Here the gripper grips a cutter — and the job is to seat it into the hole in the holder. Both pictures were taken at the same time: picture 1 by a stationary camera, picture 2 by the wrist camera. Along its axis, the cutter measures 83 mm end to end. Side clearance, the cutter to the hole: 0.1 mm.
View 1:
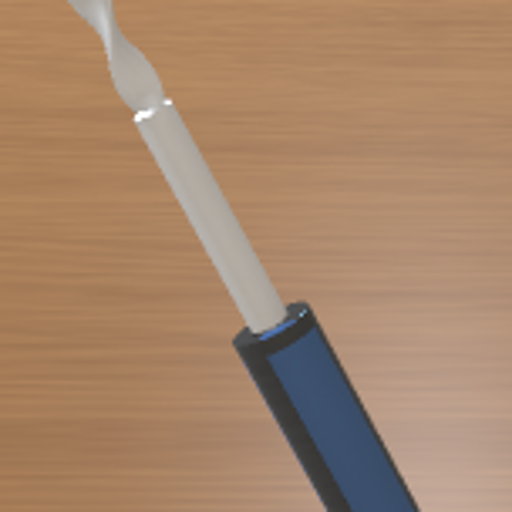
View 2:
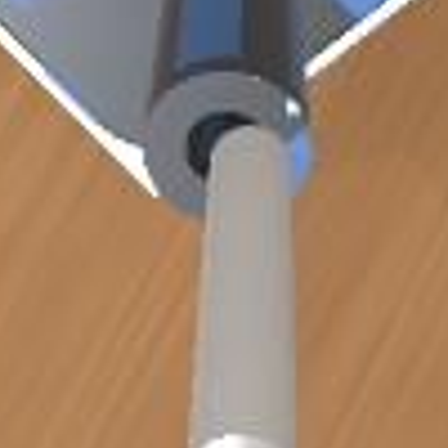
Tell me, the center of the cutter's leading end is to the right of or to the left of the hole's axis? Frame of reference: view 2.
right
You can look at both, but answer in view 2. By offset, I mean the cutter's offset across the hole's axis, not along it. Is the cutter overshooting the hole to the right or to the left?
right
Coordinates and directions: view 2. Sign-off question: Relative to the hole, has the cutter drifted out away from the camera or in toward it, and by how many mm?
Out away from the camera, 1 mm
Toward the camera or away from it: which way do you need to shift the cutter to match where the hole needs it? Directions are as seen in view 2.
Toward
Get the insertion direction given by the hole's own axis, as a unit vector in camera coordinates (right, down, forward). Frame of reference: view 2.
[0.02, -0.29, 0.96]
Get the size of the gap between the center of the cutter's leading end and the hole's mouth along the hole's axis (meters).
0.000 m
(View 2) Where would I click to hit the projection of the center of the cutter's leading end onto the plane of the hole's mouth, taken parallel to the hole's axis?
(250, 157)
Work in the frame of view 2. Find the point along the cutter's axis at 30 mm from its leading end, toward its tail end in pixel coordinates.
(243, 403)
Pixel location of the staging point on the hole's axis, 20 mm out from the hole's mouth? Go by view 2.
(219, 295)
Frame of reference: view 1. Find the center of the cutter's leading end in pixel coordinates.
(271, 325)
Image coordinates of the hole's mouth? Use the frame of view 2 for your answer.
(226, 148)
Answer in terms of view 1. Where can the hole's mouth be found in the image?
(270, 323)
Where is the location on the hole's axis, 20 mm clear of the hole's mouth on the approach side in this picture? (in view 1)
(208, 210)
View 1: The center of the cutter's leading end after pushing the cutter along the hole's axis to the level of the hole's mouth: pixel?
(272, 326)
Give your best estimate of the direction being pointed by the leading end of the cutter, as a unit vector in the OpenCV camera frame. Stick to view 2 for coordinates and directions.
[0.03, -0.29, 0.96]
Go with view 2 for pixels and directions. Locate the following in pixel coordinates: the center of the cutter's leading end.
(250, 158)
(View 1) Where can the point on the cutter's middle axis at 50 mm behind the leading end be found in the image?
(107, 29)
